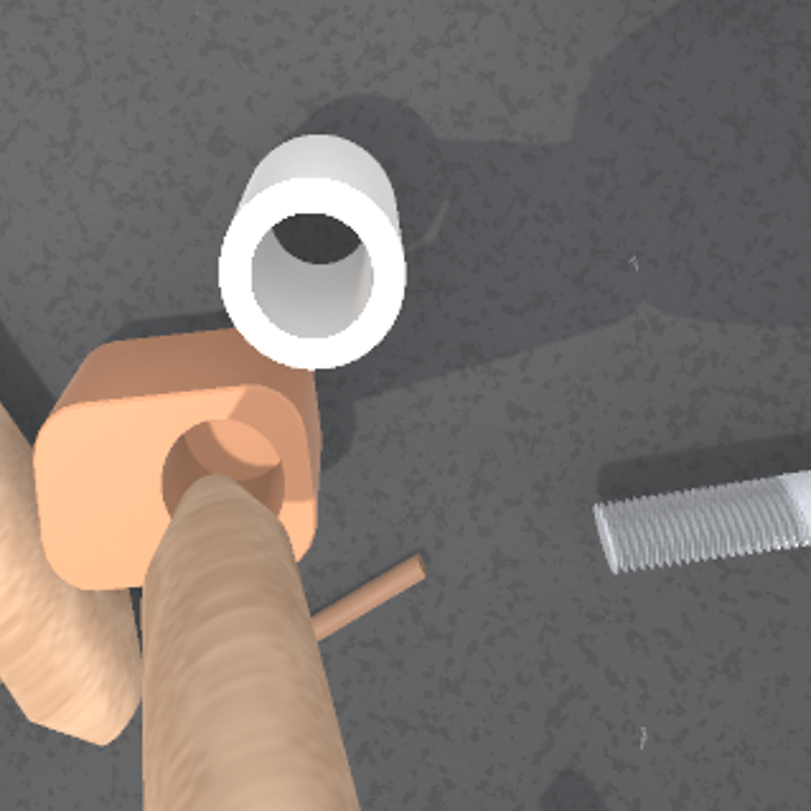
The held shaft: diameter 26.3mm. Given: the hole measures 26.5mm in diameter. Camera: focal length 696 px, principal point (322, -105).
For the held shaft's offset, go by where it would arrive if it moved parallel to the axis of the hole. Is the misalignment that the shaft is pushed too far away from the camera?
No

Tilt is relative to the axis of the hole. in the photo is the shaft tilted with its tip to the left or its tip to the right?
left

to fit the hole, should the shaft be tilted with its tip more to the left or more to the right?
right

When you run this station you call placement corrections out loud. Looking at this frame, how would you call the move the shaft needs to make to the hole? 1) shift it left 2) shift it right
2

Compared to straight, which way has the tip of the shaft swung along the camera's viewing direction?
Away from the camera

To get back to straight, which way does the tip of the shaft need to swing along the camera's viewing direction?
Toward the camera
